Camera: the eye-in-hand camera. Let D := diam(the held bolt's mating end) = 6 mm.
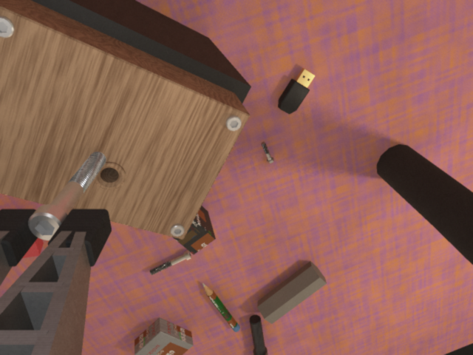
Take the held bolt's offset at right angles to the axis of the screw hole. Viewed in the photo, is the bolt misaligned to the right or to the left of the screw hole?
Left

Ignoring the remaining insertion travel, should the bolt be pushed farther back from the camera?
Yes.

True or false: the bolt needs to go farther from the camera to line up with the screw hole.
True

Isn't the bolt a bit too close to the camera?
Yes

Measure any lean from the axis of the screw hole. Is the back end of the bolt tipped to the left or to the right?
left
